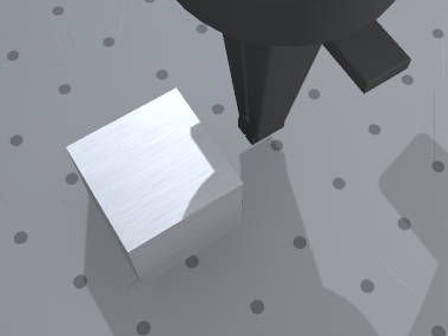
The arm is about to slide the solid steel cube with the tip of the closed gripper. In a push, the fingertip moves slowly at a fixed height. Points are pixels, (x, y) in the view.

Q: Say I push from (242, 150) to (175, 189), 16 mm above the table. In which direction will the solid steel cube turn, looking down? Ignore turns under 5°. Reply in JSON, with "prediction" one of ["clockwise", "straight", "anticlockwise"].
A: {"prediction": "straight"}
